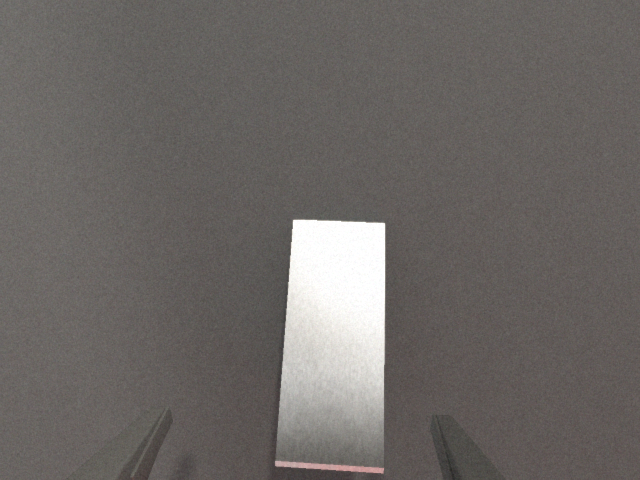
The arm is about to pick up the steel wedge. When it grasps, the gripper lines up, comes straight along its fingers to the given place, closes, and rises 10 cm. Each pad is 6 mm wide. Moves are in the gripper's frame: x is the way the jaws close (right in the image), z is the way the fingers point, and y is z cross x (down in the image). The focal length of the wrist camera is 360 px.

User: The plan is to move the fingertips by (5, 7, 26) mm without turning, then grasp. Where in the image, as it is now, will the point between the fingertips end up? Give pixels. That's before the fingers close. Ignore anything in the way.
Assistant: (321, 370)

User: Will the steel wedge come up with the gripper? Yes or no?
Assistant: Yes

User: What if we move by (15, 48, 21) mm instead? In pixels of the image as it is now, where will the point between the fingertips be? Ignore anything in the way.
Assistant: (346, 460)

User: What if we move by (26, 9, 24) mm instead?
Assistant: (379, 378)
